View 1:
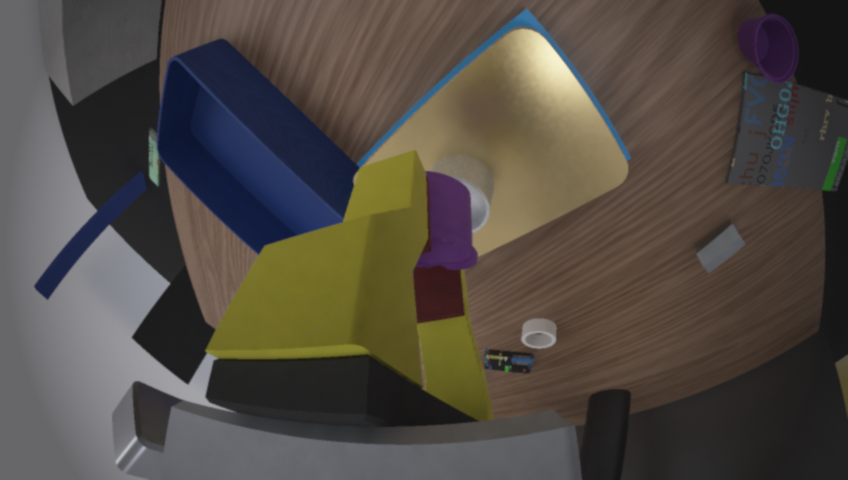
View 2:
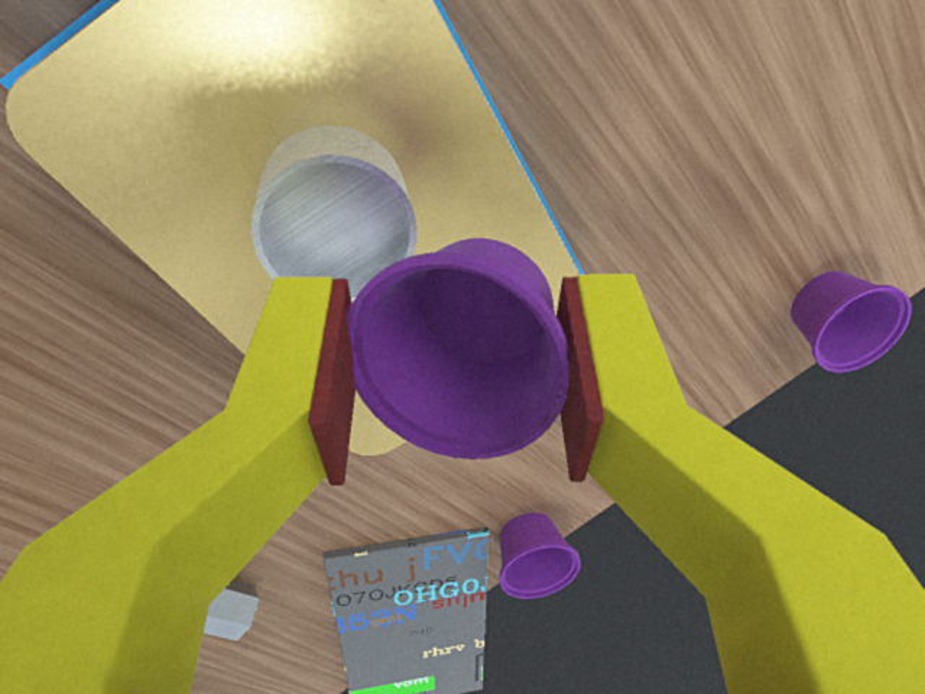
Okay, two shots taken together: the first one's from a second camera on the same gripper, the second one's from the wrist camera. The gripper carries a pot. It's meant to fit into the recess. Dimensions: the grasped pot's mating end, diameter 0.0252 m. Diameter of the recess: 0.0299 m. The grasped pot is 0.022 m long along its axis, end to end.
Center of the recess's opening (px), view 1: (453, 207)
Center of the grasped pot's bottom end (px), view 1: (433, 191)
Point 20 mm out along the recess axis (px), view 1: (442, 237)
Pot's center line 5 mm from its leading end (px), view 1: (430, 204)
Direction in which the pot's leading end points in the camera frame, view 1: [0.20, -0.93, 0.32]
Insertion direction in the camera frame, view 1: [0.27, -0.67, 0.69]
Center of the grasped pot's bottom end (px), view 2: (483, 304)
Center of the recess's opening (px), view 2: (336, 235)
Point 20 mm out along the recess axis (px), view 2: (339, 283)
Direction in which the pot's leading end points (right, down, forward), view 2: [0.25, -0.49, 0.83]
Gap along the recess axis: 2.5 cm
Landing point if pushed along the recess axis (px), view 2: (458, 244)
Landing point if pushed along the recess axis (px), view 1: (449, 157)
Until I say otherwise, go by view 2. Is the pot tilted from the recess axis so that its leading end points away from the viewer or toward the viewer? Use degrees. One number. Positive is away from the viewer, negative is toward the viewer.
9
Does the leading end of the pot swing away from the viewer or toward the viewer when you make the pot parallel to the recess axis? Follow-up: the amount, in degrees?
9° toward
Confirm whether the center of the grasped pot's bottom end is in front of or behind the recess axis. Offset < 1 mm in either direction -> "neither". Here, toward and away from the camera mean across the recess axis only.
Behind
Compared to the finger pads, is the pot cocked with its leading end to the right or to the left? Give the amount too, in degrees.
16° right
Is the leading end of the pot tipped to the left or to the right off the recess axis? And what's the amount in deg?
25° right
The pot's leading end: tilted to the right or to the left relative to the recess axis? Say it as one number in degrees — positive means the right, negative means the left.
25
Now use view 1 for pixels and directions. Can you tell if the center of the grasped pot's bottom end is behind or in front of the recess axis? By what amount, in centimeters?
2.4 cm in front
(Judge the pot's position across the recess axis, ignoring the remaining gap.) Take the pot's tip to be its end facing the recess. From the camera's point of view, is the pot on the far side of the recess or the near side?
The near side
